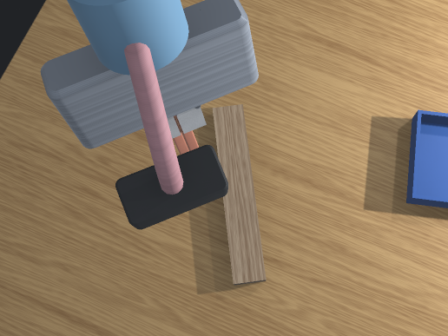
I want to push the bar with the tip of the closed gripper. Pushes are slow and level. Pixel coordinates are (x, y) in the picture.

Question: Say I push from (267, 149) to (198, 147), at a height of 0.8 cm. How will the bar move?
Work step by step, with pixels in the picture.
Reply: In the picture, it goes mostly left.
The center of mass is at (238, 192).
The push's line passes above the center of mass.
Pushing left, above the center of mass, turns it counterclockwise.
Answer: It slides, and turns counterclockwise by about 30° (seen from above).
